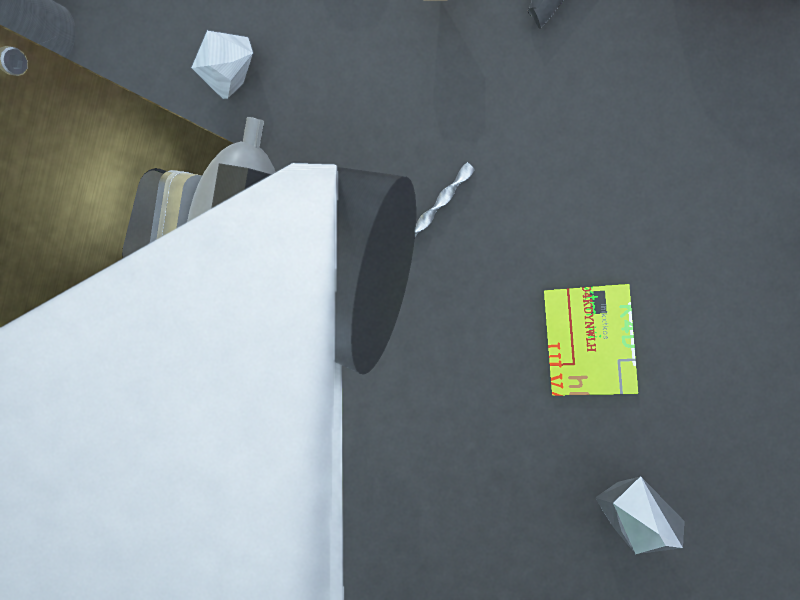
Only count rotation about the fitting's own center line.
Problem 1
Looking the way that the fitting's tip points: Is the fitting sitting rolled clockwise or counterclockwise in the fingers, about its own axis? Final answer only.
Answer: Clockwise
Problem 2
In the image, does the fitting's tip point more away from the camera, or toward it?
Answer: Away
